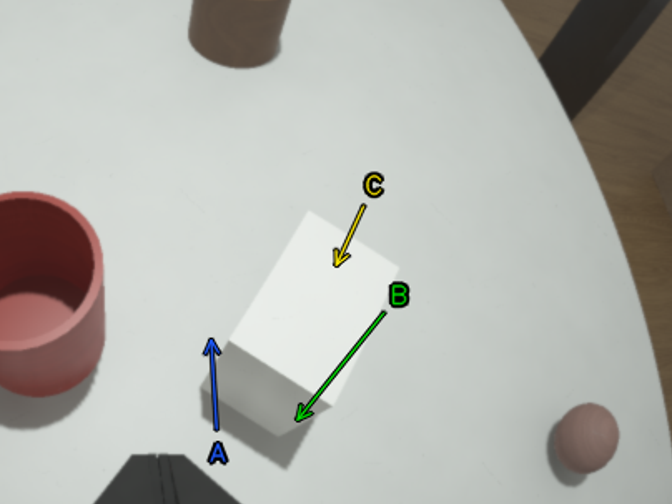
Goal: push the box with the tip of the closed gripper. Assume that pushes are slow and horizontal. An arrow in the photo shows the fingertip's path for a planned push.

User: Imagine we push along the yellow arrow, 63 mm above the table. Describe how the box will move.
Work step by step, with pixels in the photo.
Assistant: The push goes from [363, 206] to [336, 264].
In the photo, it goes mostly down.
The center of mass is at [294, 332]. Projected to the push's height, it's at [312, 312].
The push's line passes through the center of mass.
Pushing down, through the center of mass, slides it with almost no turn.
Answer: It slides along with almost no turn.
